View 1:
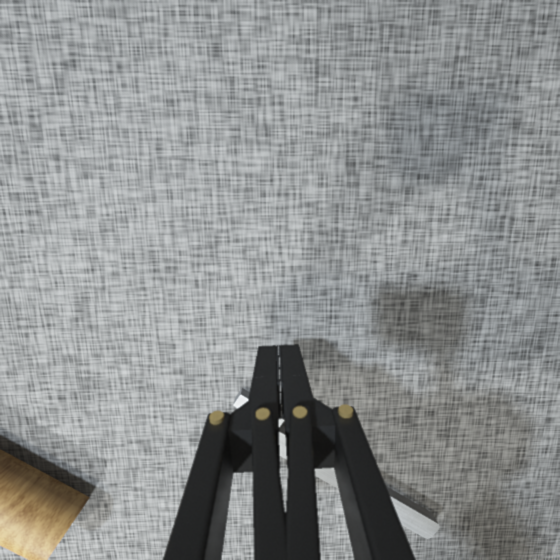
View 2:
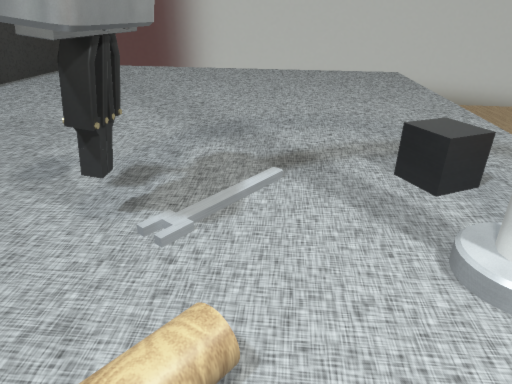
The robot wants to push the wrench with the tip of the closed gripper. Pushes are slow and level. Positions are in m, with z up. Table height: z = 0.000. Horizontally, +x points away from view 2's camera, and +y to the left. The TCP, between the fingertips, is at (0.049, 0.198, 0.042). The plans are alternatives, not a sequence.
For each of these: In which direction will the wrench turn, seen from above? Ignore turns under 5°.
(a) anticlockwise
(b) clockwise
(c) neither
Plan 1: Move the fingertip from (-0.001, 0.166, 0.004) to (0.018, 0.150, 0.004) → c
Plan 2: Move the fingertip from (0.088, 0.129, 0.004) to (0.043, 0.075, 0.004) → a
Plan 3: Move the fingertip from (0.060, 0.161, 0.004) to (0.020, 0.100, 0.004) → a
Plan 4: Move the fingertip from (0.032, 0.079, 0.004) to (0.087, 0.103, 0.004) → c
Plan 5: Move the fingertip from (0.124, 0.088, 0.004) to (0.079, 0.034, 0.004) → b
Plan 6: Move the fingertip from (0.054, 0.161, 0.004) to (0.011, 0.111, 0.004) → a
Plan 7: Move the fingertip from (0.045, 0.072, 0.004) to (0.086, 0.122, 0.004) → b
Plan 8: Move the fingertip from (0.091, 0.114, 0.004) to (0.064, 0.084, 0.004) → b
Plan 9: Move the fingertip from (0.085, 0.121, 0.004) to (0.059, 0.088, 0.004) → a
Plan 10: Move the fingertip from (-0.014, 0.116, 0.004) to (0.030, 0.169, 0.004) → b
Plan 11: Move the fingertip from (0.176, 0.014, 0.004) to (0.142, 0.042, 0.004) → c
